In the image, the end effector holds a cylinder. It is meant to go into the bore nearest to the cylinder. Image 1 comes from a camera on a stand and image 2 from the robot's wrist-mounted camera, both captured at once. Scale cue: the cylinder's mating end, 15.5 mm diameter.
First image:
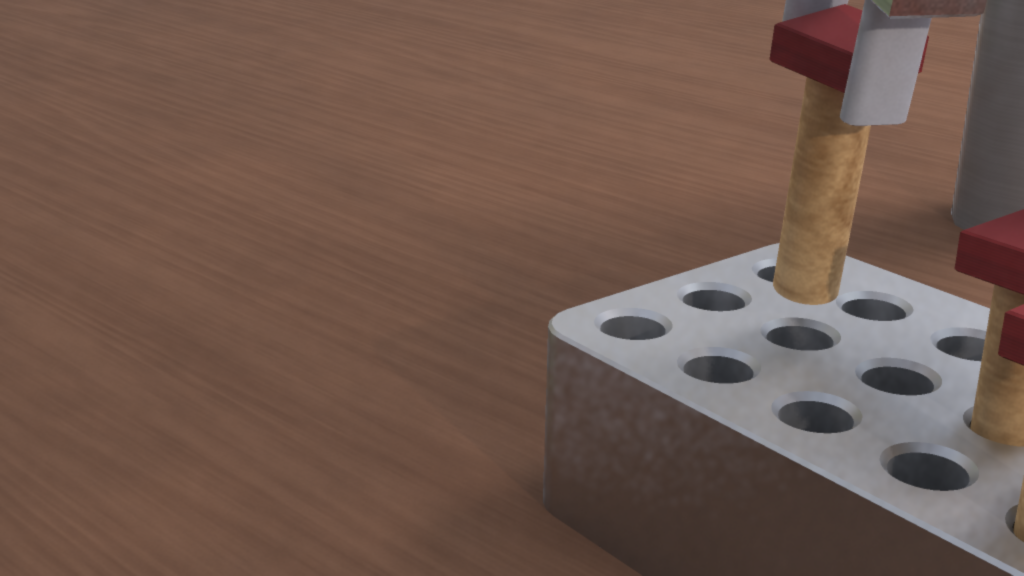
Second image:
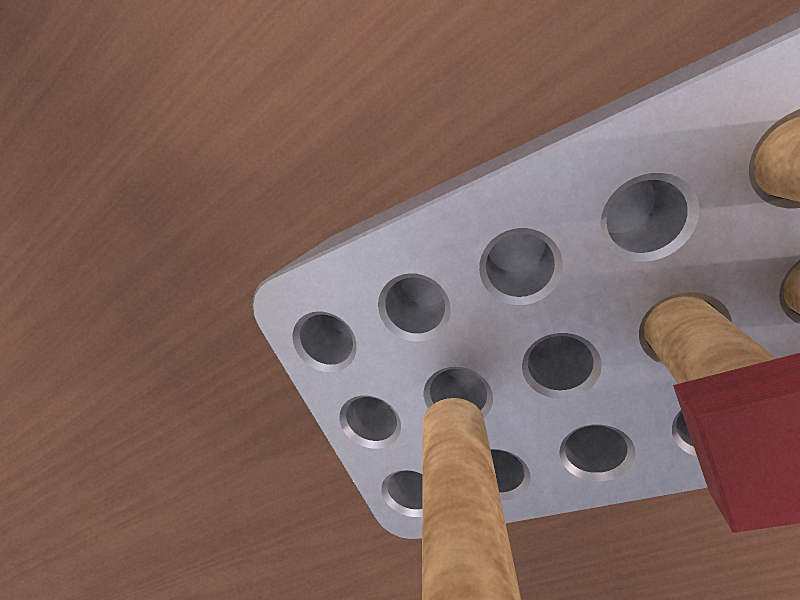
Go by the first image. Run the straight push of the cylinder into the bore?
No. Swing the cylinder's back end 3° left and 8° farther from the camera, pivoting on its leading end. Then guide it straight in.
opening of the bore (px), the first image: (800, 333)
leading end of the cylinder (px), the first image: (805, 287)
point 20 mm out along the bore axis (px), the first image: (808, 256)
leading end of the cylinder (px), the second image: (453, 423)
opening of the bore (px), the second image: (457, 397)
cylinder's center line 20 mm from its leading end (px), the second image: (459, 486)
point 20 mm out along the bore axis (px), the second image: (450, 445)
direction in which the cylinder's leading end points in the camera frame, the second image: [0.05, -0.38, 0.92]
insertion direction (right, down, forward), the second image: [0.20, -0.36, 0.91]
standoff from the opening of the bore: 12 mm
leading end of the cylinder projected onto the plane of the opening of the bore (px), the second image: (457, 396)
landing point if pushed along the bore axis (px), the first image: (800, 333)
